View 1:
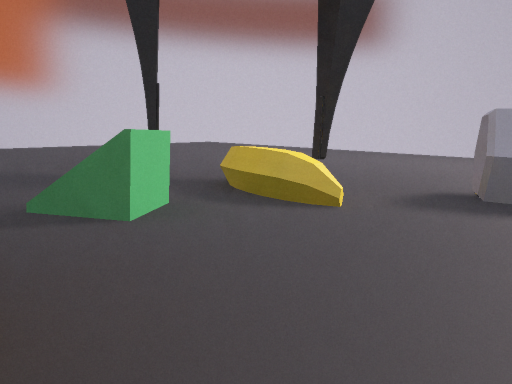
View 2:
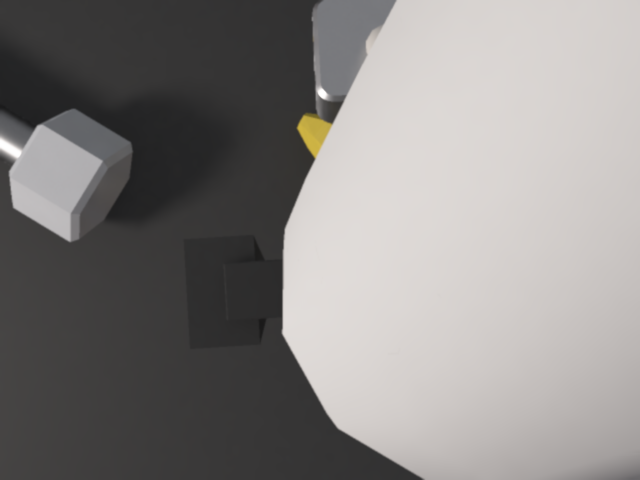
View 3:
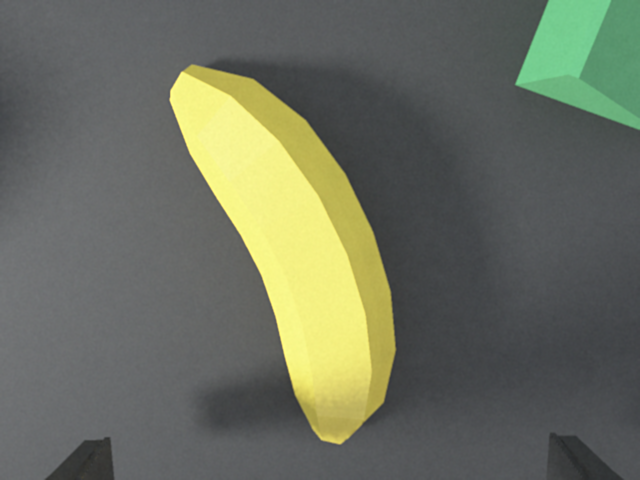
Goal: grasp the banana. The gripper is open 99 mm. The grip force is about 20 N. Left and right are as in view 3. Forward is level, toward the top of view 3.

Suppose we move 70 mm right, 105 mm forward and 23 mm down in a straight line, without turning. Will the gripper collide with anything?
Yes
